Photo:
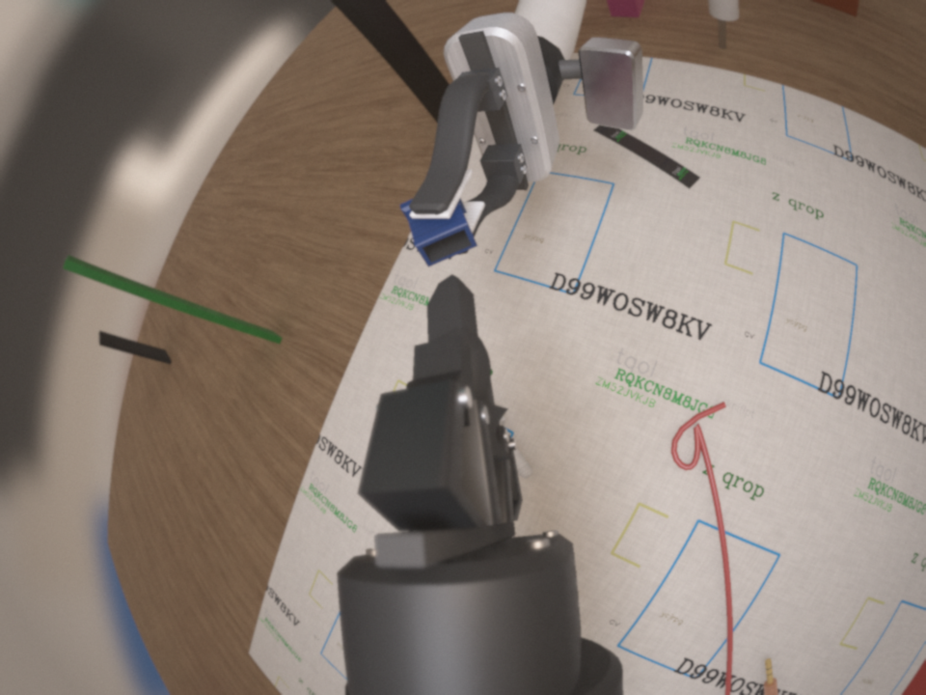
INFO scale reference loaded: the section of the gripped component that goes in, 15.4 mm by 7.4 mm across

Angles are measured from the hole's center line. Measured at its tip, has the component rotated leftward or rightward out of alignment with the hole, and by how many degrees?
Rightward, 11°
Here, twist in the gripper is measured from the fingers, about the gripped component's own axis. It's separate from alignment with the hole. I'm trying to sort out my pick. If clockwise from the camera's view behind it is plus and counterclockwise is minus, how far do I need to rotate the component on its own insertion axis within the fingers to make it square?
26°
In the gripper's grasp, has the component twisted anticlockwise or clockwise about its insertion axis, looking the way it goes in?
Anticlockwise
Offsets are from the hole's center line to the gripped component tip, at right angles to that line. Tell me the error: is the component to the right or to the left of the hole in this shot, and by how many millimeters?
To the left, 3.5 millimeters
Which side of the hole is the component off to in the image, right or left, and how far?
Left, 3.5 mm
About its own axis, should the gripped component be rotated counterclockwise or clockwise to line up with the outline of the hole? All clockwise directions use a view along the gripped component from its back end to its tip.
Clockwise
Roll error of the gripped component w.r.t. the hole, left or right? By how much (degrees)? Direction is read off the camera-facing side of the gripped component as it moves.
Left, 25 degrees
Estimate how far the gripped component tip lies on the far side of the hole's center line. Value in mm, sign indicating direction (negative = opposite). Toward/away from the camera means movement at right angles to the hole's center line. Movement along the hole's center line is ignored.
-0.8
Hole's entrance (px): (447, 246)
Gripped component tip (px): (448, 280)
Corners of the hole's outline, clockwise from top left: (421, 247), (464, 229), (471, 245), (431, 262)
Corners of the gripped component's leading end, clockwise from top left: (438, 283), (452, 273), (458, 277), (445, 287)
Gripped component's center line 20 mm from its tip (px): (451, 329)
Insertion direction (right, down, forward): [-0.24, -0.83, 0.51]
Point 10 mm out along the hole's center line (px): (453, 264)
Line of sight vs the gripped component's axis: 52 degrees
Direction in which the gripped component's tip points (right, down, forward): [-0.07, -0.89, 0.46]
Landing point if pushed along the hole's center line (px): (438, 247)
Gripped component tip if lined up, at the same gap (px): (458, 278)
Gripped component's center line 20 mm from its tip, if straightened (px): (462, 325)
